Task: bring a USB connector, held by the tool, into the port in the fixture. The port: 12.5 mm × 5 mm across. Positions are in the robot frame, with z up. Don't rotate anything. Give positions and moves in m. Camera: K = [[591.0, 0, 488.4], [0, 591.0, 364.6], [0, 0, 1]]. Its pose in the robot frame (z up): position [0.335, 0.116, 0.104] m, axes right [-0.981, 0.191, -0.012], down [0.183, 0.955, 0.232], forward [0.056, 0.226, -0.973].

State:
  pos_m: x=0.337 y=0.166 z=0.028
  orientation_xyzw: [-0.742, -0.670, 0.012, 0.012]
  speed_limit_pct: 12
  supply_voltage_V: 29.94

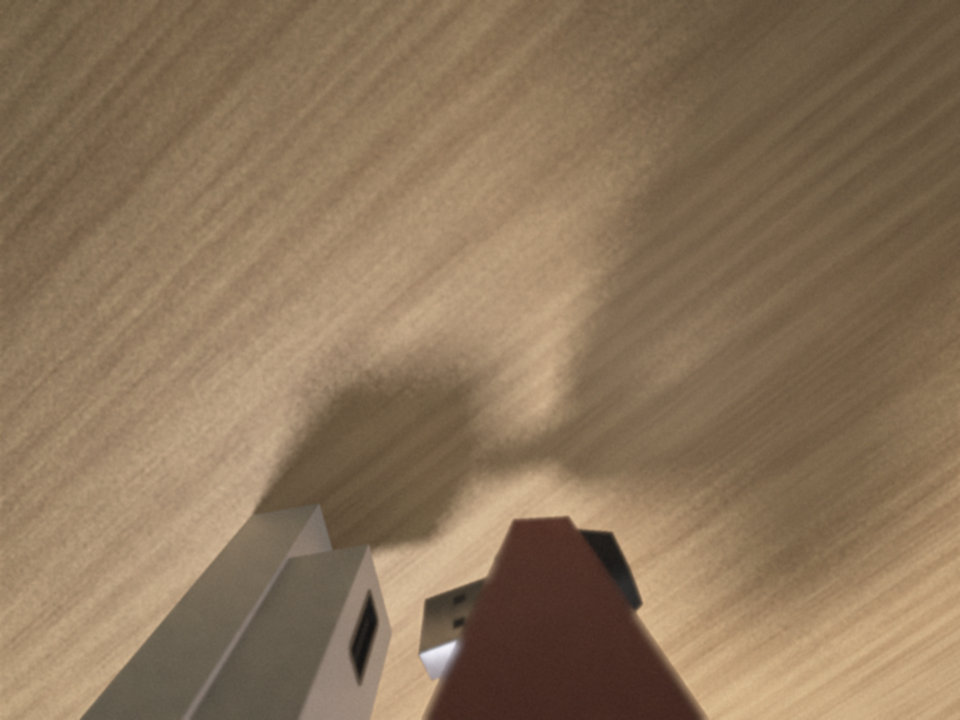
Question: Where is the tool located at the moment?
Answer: x=0.337 y=0.166 z=0.028

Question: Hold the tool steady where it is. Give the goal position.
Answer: x=0.337 y=0.166 z=0.028

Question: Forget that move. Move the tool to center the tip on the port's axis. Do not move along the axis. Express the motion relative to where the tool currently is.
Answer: x=0.000 y=0.000 z=-0.003

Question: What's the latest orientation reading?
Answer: [-0.742, -0.670, 0.012, 0.012]
